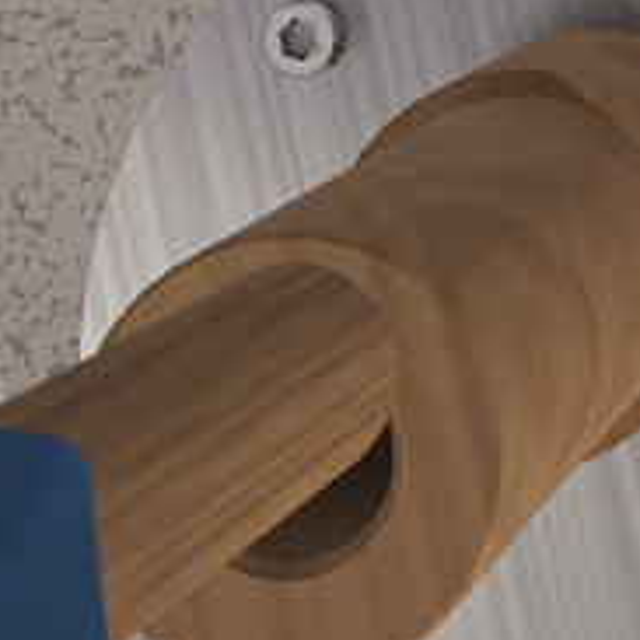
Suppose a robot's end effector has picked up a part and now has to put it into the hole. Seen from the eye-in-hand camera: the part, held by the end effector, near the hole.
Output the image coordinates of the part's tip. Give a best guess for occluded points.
(290, 374)

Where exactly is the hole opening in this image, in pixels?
(285, 461)

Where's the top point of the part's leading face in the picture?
(295, 262)

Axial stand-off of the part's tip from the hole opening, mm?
9.6 mm

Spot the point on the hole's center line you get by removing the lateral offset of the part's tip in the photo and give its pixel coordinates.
(204, 528)

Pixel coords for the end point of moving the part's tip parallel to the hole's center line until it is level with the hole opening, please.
(365, 319)

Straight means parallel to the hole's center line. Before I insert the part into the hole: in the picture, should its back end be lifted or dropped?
Dropped

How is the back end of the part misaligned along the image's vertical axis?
Tilted up

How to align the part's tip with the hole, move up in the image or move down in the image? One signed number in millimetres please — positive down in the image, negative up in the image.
8.1

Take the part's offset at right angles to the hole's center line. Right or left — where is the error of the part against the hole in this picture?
Right

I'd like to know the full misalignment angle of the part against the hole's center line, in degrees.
2°
